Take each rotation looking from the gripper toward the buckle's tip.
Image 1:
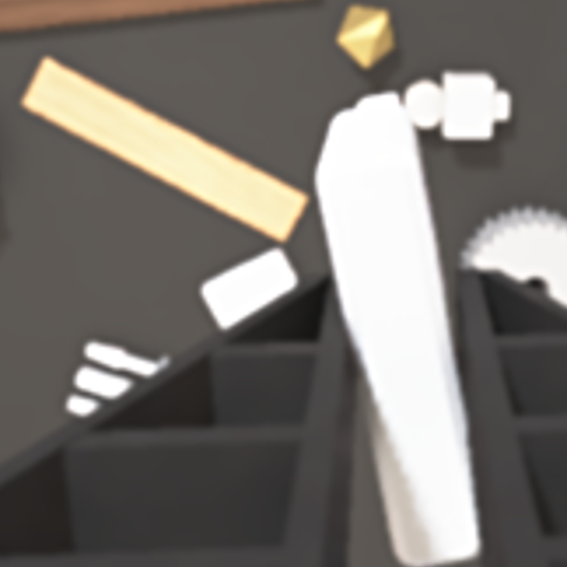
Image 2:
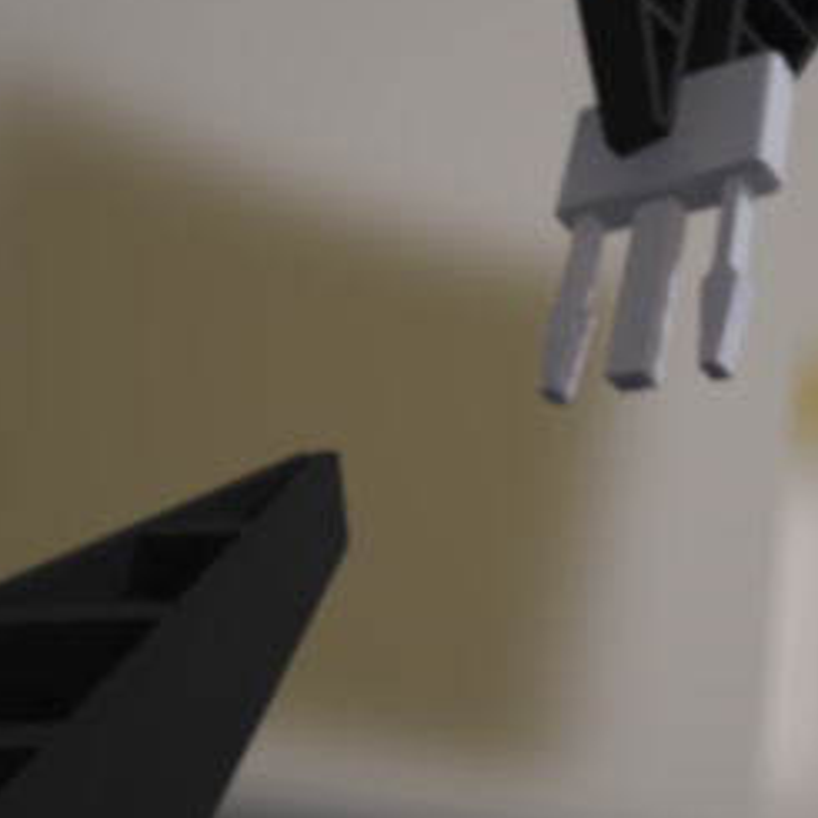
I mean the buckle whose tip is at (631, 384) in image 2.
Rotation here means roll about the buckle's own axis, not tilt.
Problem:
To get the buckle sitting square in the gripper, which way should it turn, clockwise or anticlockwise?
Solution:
Clockwise
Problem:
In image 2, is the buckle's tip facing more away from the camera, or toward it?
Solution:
Toward
